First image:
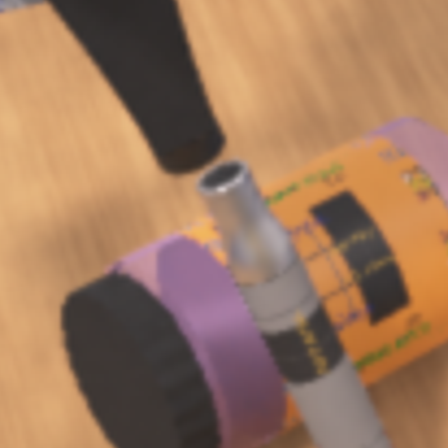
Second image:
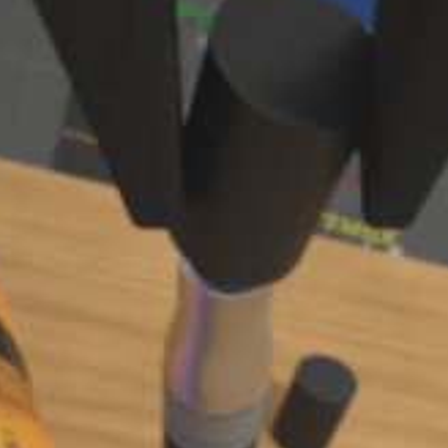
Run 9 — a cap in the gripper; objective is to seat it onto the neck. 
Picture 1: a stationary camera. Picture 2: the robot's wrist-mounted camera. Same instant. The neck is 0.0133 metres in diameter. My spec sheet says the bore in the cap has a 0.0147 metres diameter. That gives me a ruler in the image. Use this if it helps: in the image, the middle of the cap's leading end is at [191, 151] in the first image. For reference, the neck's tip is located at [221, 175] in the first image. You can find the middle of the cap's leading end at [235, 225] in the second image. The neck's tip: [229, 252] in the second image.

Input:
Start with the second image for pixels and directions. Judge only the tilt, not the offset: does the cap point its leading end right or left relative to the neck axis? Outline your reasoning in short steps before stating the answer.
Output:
Leading end at [235, 225]
20 mm back along its center line: [289, 82]
If it were straight, that would be at [252, 76]
The difference has a component of 38.1 px right
At about 10.42 px/mm, that's 38.1 / 10.42 = 3.7 mm
Its rear end leans asin(3.7 / 20) = 11° that way, so its leading end points left
Answer: Left

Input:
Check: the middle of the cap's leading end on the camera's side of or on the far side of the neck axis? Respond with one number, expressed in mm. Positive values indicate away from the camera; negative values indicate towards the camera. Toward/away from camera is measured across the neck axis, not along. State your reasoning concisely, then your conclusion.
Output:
The second image: leading end at [235, 225], neck at [229, 252]
The first image: leading end at [191, 151], neck at [221, 175]
Let g be the gap along the axis, d the offset away from the second image's camera, and s the offset to the right in the second image
s ≈ 0.4 mm
In the second image it looks 3.0 mm out along the axis: 0.63 g + 0.77 d = 3.0
In the first image it looks 8.3 mm out along the axis: 0.9 g - 0.02 d - 0.45 s = 8.3
Solving: g = 9.3 mm, d = -3.7 mm
Answer: -3.7

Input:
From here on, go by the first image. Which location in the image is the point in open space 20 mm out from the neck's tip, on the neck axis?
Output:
[188, 106]

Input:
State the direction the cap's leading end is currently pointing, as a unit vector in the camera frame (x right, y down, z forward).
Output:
[0.30, 0.76, 0.58]

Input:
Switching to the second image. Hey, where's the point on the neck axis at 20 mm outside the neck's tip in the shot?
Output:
[242, 124]

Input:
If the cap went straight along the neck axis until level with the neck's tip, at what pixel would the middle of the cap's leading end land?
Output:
[229, 277]

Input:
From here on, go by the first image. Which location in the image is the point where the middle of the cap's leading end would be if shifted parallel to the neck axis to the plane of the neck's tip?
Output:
[207, 183]
